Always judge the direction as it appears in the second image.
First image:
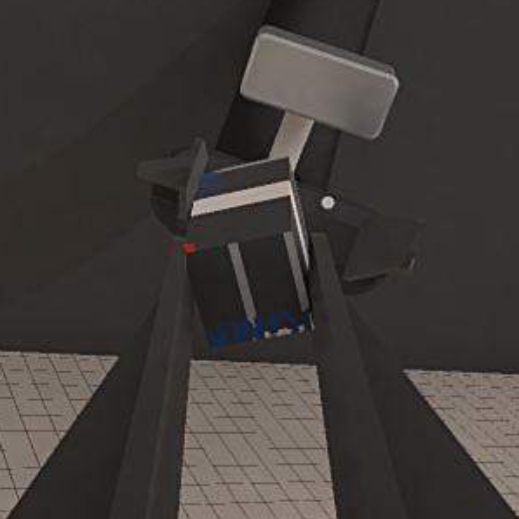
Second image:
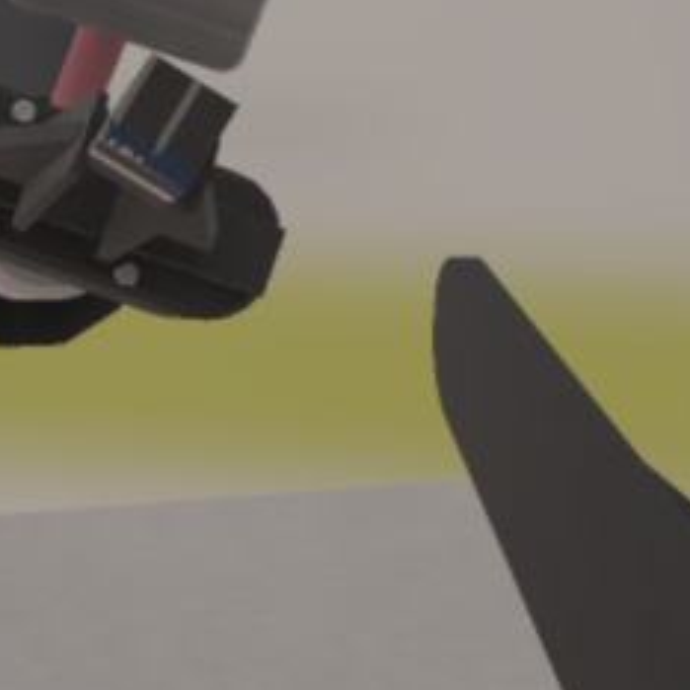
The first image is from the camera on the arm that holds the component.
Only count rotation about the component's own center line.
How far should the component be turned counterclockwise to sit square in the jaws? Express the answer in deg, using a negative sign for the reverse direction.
+12
